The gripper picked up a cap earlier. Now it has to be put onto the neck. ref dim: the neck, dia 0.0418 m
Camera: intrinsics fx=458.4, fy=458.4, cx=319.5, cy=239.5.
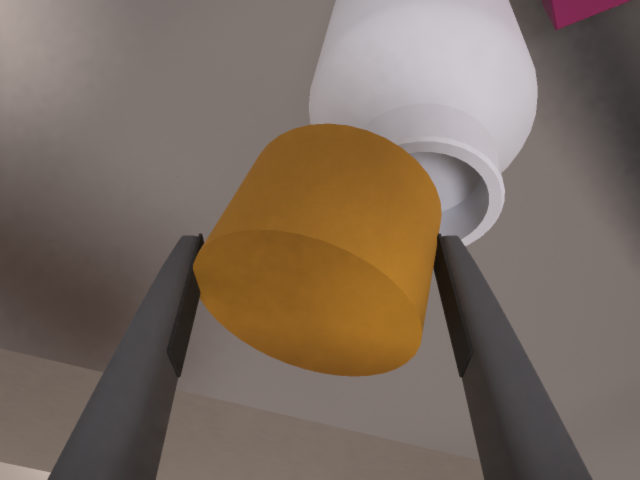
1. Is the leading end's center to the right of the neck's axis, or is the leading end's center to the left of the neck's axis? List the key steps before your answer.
Leading end at (342, 207), neck at (419, 205)
Gap along the axis ≈ 9.9 mm
Pushed straight on, it lands at (346, 180)
Its miss has a component of 74.5 px to the left
Scale that way ≈ 3.92 px/mm
Offset = 74.5 / 3.92 = 19.0 mm
Final answer: left
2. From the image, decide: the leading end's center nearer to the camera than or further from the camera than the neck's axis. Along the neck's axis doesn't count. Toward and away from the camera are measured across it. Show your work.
Leading end at (342, 207), neck at (419, 205)
Gap along the axis ≈ 9.9 mm
Pushed straight on, it lands at (346, 180)
Its miss has a component of 22.1 px nearer to the camera
Scale that way ≈ 2.95 px/mm
Offset = 22.1 / 2.95 = 7.5 mm
Final answer: nearer
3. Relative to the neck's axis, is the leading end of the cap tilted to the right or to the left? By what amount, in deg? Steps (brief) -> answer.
Leading end at (342, 207)
30 mm back along its center line: (304, 308)
If it were straight, that would be at (327, 311)
The difference has a component of 23.5 px to the left
At about 5.04 px/mm, that's 23.5 / 5.04 = 4.7 mm
Its rear end leans asin(4.7 / 30) = 9° that way, so its leading end points to the right
Final answer: 9° right
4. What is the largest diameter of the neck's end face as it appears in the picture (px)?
158
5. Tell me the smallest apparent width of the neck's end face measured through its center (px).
115
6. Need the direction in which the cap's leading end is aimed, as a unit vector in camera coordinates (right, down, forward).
[0.28, -0.71, 0.64]
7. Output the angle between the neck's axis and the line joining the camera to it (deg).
43
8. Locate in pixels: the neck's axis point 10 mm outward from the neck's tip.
(420, 233)
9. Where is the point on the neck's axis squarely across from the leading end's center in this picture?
(420, 233)
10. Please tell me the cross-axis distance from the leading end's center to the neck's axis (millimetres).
20.4
